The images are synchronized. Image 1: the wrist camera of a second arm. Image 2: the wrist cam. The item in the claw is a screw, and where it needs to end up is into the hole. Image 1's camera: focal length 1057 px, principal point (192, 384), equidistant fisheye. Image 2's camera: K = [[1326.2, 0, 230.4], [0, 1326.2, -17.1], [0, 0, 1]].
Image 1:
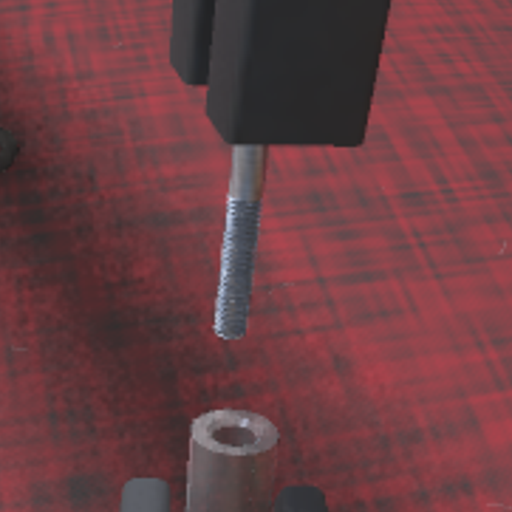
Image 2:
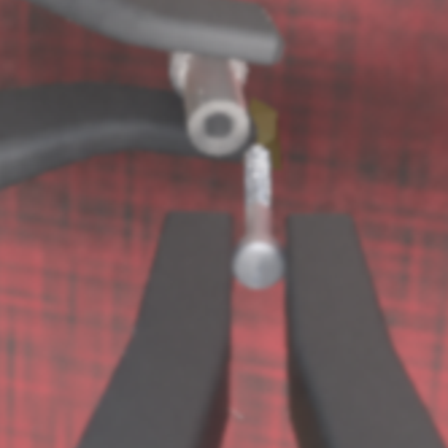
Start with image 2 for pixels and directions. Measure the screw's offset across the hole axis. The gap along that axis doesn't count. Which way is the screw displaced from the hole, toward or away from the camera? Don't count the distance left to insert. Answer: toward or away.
away
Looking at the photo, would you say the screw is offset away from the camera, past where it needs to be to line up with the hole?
Yes
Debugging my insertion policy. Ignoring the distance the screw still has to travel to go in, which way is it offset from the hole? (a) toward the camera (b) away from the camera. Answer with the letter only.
b
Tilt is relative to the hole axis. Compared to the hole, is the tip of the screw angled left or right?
Right.
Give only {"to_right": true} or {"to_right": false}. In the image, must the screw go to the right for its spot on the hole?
{"to_right": false}
